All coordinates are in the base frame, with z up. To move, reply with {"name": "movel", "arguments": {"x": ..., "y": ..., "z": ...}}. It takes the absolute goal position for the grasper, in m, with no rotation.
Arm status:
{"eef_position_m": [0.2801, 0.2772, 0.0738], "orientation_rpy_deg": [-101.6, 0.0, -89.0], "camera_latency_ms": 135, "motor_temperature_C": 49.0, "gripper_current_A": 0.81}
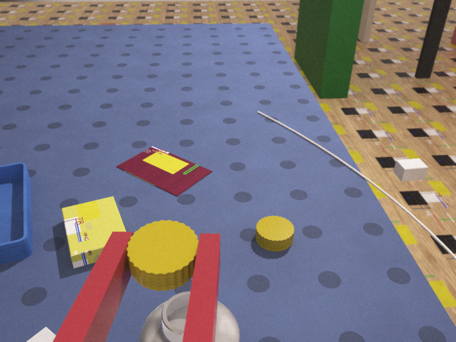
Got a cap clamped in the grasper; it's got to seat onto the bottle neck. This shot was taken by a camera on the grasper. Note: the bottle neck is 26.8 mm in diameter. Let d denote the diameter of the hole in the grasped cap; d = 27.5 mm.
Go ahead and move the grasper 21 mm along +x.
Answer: {"name": "movel", "arguments": {"x": 0.3011, "y": 0.2772, "z": 0.0738}}
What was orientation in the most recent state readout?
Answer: [-101.6, 0.0, -89.0]
